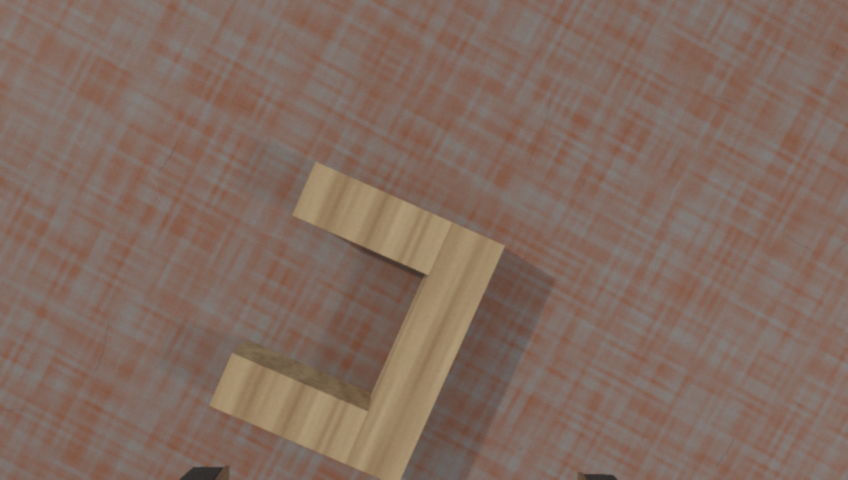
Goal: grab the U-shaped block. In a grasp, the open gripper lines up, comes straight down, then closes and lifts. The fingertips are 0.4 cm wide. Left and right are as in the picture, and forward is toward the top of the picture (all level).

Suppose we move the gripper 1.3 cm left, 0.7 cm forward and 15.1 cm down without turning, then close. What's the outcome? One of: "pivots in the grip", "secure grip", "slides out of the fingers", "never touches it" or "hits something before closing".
hits something before closing

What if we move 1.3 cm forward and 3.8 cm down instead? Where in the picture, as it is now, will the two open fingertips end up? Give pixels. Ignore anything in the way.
(270, 360) and (539, 366)

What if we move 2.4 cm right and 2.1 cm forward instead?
(359, 364) and (706, 372)
